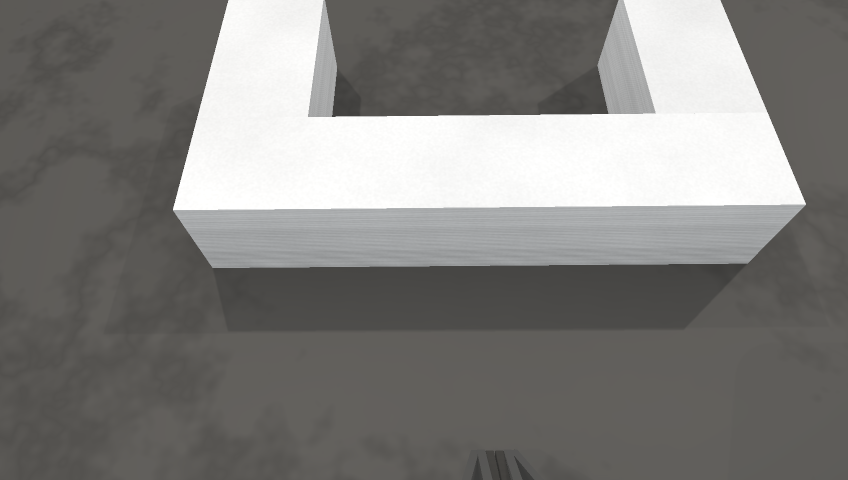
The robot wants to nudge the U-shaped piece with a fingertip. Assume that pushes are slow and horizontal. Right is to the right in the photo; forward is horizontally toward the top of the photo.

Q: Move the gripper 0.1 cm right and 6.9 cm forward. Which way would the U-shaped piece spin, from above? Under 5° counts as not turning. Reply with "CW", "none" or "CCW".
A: none

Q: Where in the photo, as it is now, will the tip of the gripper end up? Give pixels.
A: (482, 188)

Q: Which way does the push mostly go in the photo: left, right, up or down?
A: up
